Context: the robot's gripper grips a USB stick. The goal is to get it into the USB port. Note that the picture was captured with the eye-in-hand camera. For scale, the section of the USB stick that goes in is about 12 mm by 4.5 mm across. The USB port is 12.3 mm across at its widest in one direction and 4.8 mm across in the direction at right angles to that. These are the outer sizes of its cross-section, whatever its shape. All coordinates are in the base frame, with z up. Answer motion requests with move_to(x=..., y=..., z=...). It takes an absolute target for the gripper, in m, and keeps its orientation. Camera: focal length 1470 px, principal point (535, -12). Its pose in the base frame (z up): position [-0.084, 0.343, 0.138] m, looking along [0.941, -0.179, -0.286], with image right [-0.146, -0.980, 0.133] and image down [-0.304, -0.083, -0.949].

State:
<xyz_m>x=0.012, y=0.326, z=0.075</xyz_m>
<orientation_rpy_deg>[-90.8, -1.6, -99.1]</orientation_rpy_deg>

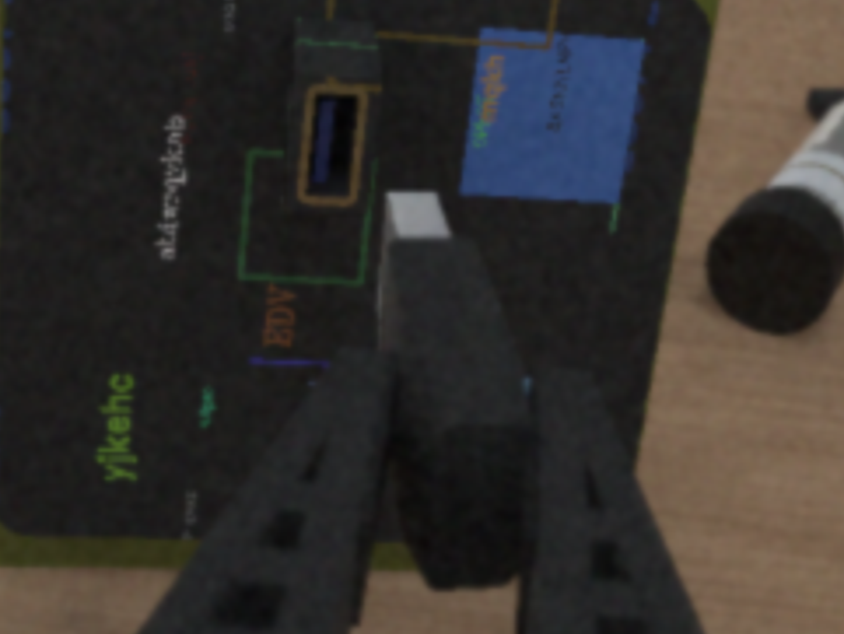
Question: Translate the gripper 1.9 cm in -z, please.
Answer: move_to(x=0.012, y=0.326, z=0.056)
